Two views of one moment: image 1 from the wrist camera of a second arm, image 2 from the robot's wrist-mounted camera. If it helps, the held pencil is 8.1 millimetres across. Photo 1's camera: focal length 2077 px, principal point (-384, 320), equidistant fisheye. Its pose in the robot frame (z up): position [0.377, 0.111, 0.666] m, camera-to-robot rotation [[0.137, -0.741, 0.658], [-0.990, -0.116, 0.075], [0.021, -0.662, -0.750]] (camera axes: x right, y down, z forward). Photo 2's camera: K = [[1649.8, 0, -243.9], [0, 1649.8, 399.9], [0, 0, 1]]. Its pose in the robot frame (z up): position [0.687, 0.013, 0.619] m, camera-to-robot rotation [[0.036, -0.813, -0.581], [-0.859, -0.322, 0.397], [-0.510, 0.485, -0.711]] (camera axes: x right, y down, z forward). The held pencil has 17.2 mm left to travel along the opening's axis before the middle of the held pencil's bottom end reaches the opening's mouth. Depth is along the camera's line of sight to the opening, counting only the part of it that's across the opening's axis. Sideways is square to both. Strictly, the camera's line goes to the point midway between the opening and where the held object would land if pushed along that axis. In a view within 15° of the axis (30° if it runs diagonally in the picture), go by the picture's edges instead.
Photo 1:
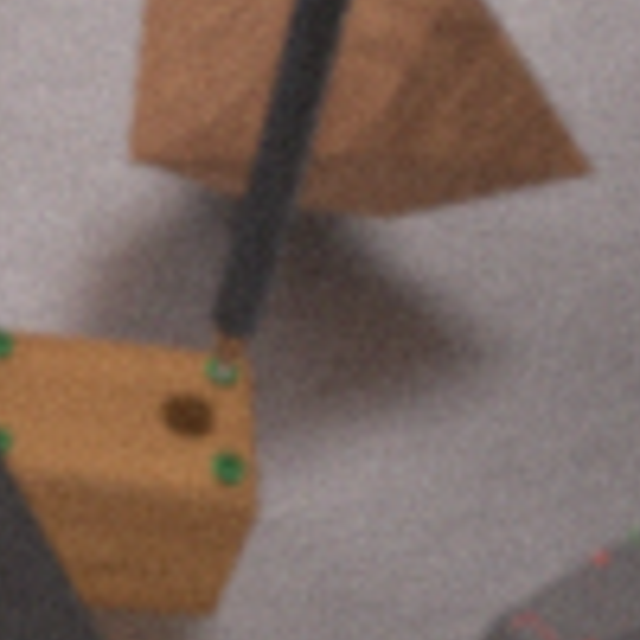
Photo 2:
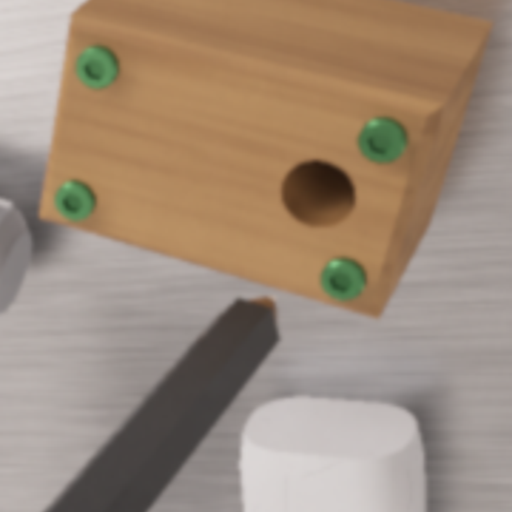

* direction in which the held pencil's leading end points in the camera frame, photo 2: [0.51, -0.38, 0.77]
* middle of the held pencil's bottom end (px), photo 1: (220, 377)
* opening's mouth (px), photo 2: (318, 194)
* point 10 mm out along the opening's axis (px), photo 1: (203, 374)
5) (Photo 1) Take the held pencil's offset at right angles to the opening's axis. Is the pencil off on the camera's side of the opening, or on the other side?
the camera's side
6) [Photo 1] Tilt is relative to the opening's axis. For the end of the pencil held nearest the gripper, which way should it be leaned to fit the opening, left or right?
right
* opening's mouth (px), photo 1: (188, 415)
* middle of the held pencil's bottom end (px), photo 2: (272, 298)
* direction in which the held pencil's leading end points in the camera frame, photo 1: [-0.02, 0.75, 0.66]
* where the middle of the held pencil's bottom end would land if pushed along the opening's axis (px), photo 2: (310, 240)
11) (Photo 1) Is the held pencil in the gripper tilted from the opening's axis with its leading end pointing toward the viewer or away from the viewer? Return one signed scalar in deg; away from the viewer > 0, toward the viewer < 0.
-6
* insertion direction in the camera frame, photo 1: [-0.02, 0.66, 0.75]
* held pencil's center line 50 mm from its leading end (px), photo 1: (295, 105)
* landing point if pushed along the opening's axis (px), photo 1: (193, 448)
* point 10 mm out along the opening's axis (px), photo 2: (296, 226)
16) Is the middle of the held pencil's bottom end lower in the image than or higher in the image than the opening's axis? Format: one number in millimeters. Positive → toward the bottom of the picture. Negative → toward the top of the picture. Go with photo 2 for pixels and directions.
+6.6
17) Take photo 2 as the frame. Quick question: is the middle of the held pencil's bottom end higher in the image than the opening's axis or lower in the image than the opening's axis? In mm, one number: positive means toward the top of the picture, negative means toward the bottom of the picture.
-6.6
